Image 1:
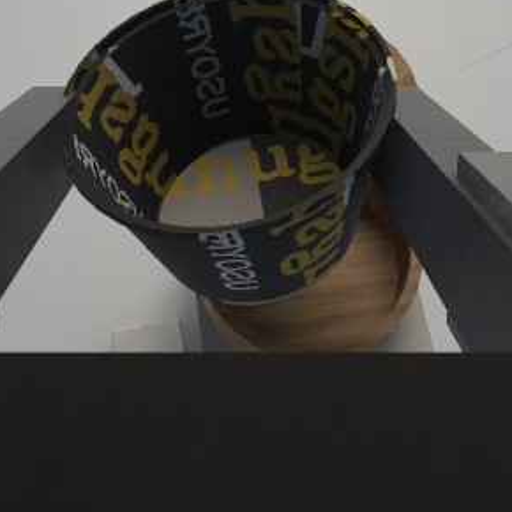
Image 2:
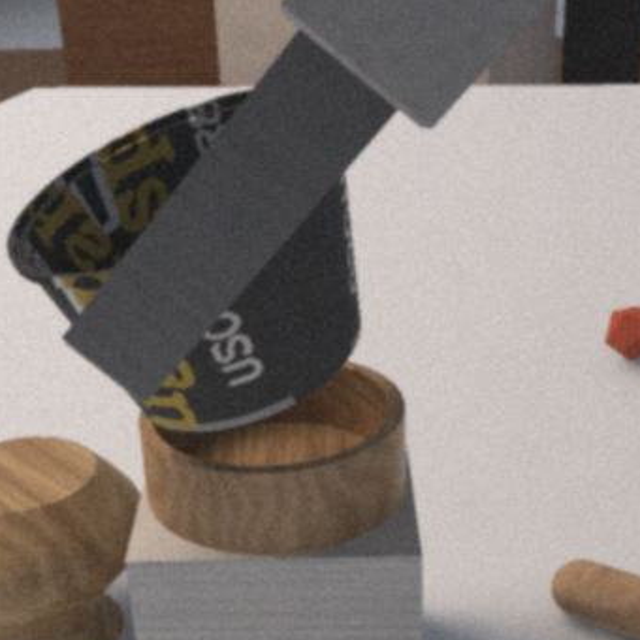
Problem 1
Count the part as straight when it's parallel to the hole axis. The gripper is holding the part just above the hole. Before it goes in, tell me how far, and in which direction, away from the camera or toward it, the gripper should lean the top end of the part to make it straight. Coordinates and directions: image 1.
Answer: 12 degrees, toward the camera

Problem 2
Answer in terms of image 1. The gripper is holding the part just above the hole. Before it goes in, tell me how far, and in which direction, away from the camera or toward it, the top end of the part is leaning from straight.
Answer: 12 degrees, away from the camera

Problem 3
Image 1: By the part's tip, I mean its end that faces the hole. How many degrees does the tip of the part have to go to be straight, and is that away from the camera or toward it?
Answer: 12°, away from the camera

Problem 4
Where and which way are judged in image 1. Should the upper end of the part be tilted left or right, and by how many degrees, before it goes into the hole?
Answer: Right, 12 degrees

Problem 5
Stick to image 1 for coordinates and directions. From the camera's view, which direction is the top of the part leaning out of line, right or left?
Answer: Left

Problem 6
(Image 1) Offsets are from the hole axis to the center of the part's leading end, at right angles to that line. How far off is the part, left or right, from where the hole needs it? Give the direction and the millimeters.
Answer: 13 mm left
